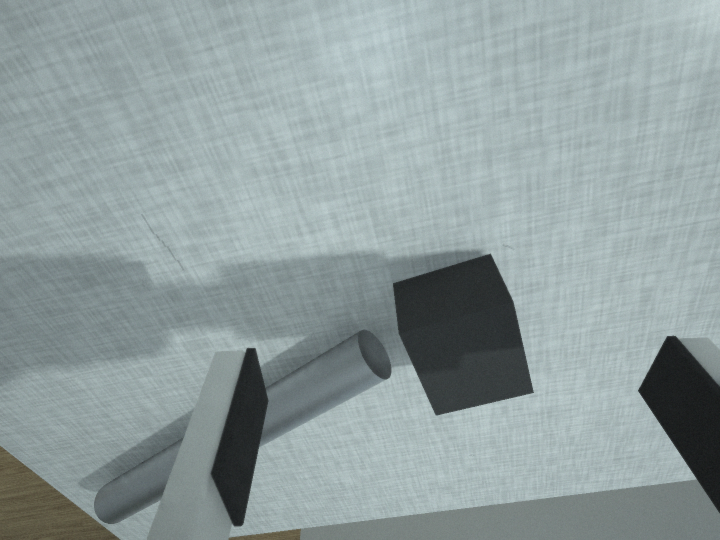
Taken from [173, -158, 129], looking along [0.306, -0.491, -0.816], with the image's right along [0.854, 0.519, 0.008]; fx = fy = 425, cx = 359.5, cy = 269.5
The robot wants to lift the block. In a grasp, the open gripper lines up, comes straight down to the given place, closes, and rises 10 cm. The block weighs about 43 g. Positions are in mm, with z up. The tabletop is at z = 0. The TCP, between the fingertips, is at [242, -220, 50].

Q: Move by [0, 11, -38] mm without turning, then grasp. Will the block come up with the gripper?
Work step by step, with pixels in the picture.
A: Open fingertips: [297, 268] and [615, 258]
Their height above the table: 12 mm
Way in: clear.
The fingers overlap it by 15 mm from their tips.
They meet a corner or a slope.
That's too steep for friction to hold.
Answer: No

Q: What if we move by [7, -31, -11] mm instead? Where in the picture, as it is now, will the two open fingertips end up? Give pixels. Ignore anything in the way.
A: [251, 409] and [566, 400]

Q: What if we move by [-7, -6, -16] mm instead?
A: [243, 339] and [589, 329]

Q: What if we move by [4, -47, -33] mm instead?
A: [239, 381] and [508, 374]
